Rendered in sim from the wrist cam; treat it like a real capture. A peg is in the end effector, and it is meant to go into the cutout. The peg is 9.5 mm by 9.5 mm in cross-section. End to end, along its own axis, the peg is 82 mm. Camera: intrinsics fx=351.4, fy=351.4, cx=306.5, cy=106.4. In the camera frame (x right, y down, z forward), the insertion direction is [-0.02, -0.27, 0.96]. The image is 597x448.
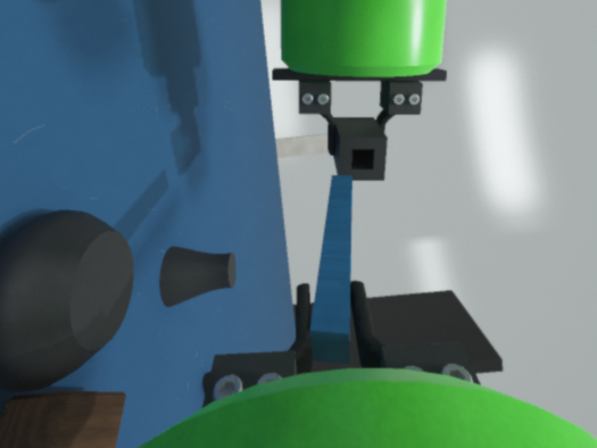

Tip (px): (342, 184)
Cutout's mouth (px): (362, 159)
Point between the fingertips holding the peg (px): (330, 291)
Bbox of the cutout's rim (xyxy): [351, 149, 374, 169]
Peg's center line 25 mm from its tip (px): (339, 215)
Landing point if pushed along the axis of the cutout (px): (339, 171)
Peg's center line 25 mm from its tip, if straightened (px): (349, 215)
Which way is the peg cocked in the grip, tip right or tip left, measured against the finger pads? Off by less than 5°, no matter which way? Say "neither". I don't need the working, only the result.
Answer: Right
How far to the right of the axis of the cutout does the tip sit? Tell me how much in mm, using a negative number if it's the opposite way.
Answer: -13
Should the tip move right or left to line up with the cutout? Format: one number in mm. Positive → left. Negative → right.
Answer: -13
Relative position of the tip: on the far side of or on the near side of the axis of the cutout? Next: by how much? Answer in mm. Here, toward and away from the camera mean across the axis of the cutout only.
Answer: 2 mm to the far side
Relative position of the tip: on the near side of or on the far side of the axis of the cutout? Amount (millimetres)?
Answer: 2 mm to the far side
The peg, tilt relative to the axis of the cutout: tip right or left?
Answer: Right
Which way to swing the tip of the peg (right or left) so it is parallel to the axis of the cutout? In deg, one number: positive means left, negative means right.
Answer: 8.2
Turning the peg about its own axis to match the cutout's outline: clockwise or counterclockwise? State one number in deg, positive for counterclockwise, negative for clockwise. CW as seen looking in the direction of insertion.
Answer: -2.2
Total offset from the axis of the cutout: 13 mm
